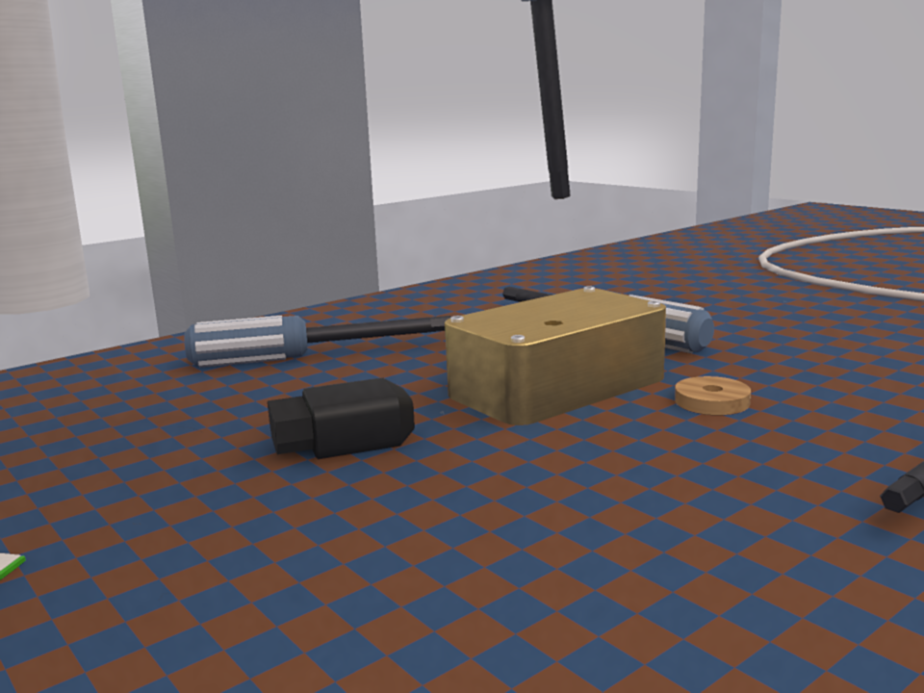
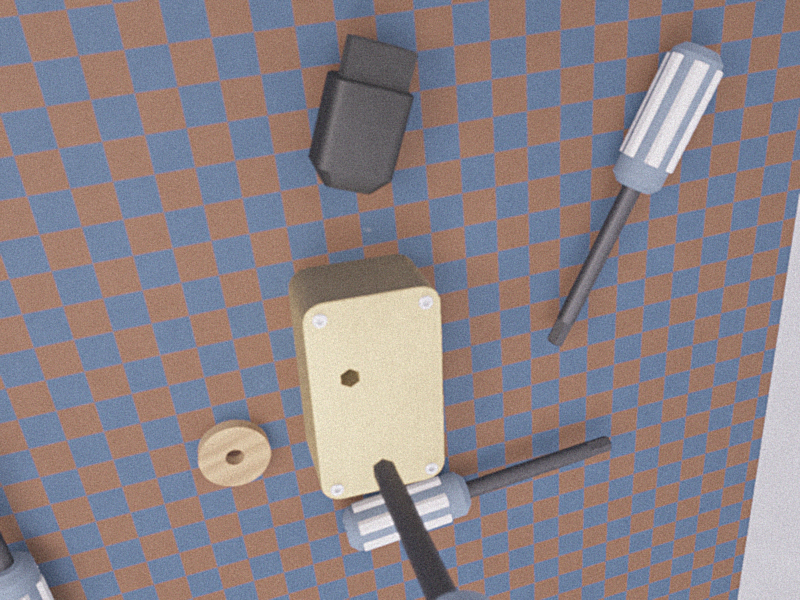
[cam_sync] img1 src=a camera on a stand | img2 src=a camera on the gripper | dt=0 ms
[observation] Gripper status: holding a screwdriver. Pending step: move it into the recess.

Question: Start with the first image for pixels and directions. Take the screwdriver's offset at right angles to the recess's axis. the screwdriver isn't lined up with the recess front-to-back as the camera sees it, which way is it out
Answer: back, away from the camera
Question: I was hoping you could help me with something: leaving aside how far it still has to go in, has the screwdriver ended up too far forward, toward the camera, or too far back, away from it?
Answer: back
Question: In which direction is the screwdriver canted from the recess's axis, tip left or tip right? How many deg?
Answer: 5.4° right
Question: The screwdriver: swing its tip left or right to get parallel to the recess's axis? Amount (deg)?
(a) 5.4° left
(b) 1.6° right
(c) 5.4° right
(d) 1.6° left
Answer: a
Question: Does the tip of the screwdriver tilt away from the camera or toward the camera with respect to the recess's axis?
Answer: Away
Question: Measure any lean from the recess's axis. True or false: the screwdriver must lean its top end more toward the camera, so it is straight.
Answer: False
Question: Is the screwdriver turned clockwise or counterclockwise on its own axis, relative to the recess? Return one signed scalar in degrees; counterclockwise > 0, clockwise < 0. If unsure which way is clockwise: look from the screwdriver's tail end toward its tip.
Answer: 0.2
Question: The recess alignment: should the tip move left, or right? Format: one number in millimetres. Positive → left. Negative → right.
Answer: 3.0
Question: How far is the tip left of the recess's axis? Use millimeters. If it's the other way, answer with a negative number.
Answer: -3.0
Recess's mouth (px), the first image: (553, 323)
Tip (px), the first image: (561, 197)
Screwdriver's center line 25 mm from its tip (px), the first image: (553, 126)
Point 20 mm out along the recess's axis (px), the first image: (553, 269)
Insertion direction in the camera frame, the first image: [0.04, 0.96, 0.29]
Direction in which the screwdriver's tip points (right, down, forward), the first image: [0.14, 0.91, 0.40]
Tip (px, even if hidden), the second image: (383, 468)
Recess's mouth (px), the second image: (350, 378)
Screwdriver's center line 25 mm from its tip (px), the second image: (404, 514)
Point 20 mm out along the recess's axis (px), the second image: (364, 410)
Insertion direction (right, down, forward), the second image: [-0.28, -0.42, 0.86]
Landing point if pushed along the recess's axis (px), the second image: (347, 386)
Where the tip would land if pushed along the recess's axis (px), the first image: (561, 322)
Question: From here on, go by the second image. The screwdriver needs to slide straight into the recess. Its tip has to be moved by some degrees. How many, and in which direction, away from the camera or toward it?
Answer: 9.1 degrees, toward the camera.
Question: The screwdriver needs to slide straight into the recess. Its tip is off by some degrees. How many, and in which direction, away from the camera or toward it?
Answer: 9.1 degrees, away from the camera.
